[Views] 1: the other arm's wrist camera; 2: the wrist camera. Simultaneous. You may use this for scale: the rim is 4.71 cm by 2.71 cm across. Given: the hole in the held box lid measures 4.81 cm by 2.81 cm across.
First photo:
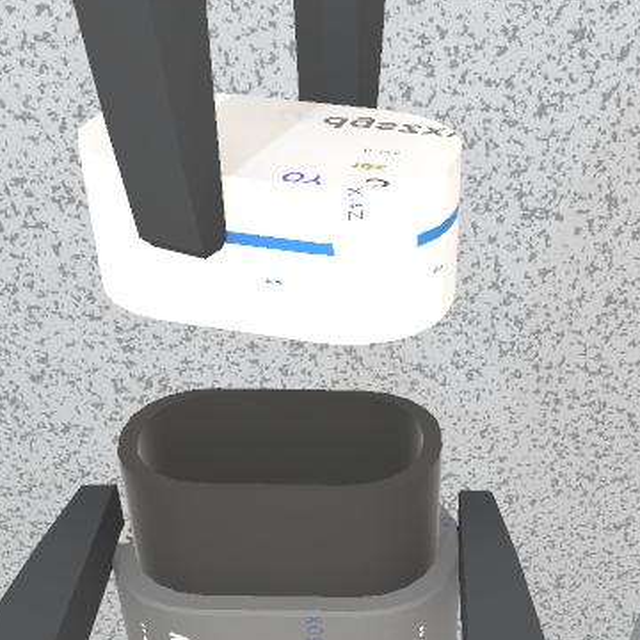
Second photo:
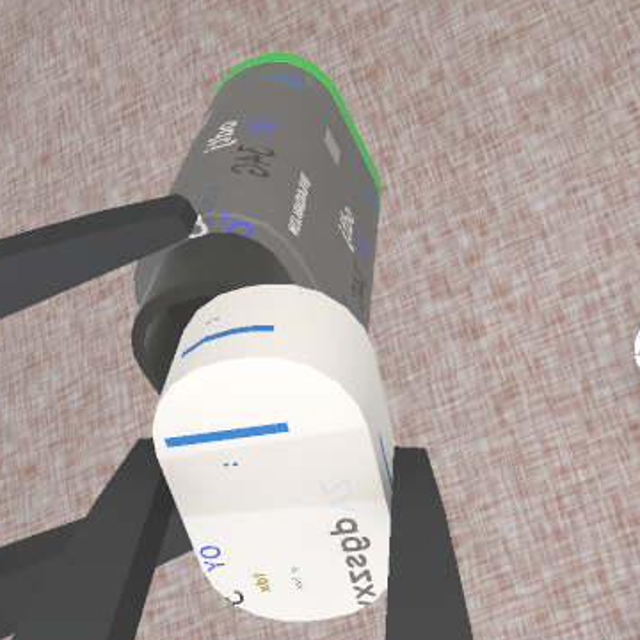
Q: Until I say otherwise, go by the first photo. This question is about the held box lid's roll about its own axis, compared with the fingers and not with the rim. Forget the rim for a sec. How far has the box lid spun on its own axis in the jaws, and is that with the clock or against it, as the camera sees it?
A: 12 degrees against the clock

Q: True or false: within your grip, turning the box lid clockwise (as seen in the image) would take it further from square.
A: False

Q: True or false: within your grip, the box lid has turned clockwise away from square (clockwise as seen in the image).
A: False

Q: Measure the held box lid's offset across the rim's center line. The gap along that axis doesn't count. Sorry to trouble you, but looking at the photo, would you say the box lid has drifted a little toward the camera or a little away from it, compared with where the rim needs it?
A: away

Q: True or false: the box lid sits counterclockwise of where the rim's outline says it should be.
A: False.

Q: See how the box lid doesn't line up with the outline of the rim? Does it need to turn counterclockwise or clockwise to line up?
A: counterclockwise

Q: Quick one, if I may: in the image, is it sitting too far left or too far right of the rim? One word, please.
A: right
